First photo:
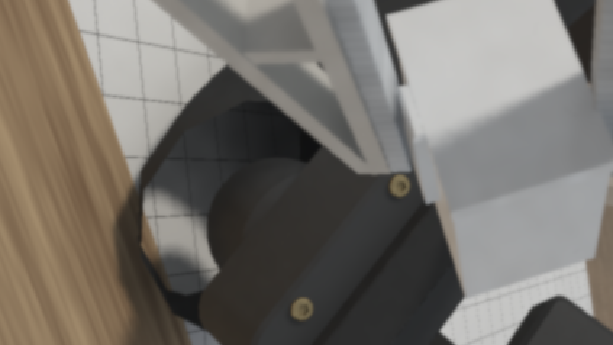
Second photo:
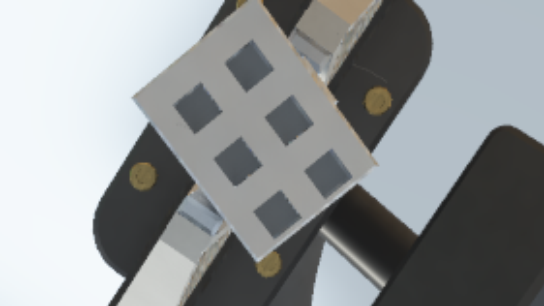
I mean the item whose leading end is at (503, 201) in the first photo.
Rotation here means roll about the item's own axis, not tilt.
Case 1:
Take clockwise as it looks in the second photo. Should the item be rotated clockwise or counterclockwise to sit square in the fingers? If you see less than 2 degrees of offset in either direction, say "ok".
Counterclockwise
